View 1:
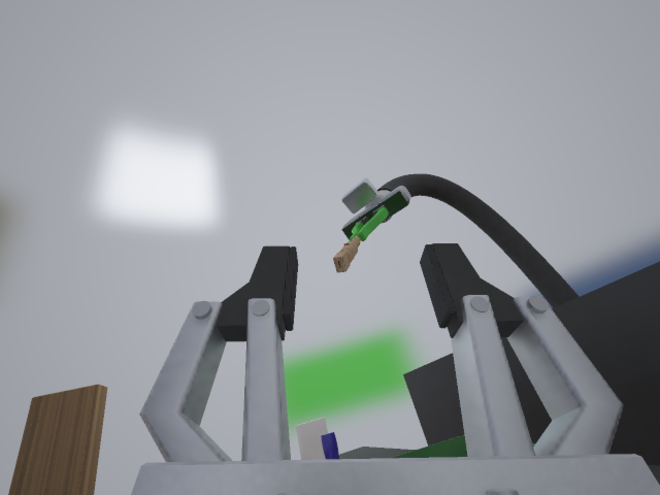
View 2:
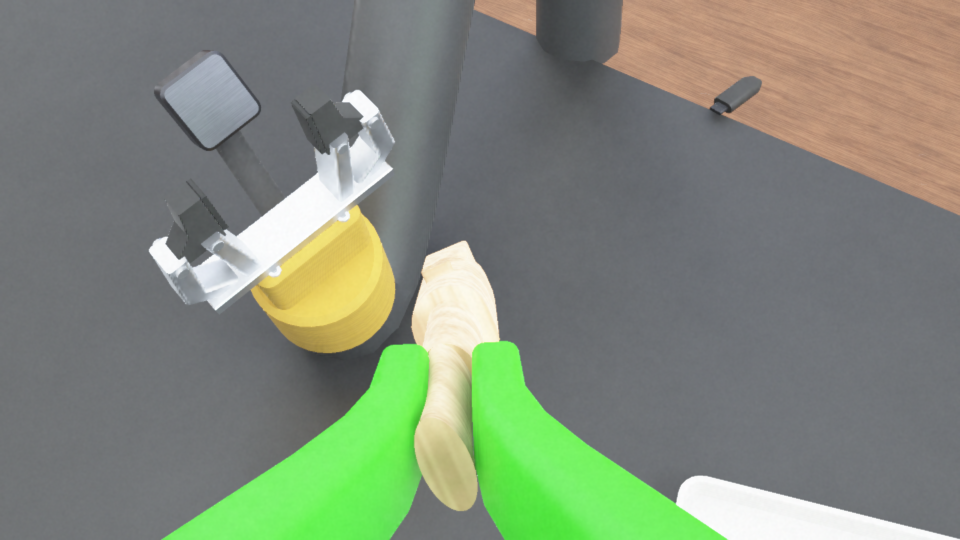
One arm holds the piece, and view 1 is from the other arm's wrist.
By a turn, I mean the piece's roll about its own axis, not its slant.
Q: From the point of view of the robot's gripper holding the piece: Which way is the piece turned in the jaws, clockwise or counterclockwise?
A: counterclockwise
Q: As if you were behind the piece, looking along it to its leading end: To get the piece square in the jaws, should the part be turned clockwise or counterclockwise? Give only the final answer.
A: clockwise
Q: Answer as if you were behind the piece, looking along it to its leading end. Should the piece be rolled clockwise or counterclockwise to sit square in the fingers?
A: clockwise
